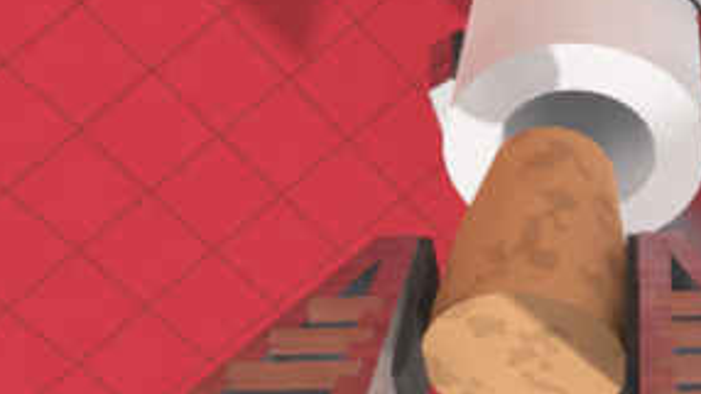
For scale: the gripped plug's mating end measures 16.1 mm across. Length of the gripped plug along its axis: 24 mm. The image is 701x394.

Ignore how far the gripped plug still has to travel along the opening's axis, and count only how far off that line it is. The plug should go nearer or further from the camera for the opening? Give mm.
Further, 2.3 mm.
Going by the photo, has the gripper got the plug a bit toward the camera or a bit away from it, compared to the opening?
A bit toward the camera, 2.3 mm.
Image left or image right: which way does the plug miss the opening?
Image left
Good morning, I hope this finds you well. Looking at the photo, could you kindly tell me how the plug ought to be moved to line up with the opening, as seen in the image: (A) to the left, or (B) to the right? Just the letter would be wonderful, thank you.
B
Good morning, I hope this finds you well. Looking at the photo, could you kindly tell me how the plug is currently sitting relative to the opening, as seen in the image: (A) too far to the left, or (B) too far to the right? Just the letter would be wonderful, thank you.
A
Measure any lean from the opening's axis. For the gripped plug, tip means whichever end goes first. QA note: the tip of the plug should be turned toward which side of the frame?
Left
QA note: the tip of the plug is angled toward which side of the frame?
Right
